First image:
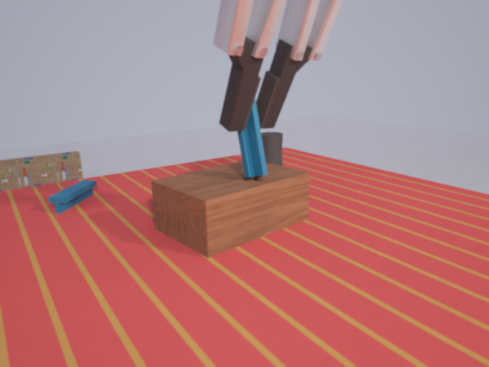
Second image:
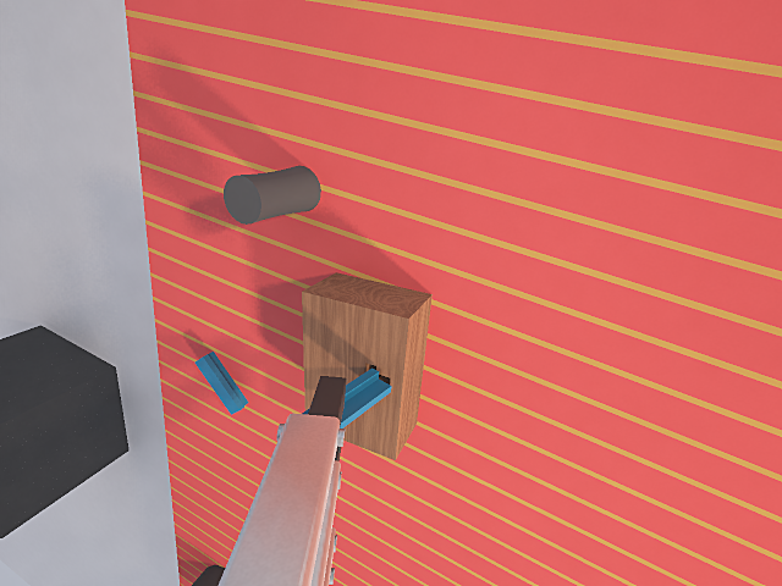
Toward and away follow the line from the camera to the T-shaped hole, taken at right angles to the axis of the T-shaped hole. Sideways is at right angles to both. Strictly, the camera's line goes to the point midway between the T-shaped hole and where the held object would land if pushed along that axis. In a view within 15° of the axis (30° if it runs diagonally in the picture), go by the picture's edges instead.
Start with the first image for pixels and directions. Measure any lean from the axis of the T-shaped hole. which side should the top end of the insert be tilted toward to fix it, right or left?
right
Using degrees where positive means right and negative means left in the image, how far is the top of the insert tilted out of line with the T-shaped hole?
-9°
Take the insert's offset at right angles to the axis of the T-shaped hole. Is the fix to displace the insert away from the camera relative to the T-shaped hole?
Yes
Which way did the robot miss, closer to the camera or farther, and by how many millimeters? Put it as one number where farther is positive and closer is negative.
-2 mm
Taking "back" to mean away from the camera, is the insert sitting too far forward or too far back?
too far forward
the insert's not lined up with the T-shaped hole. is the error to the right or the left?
to the right
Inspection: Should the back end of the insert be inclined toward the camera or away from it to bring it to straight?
The back end should be inclined 10° toward the camera.
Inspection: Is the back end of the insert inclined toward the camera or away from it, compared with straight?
The back end is inclined 10° away from the camera.
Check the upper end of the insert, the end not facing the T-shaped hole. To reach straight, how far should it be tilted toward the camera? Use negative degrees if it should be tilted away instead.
10°
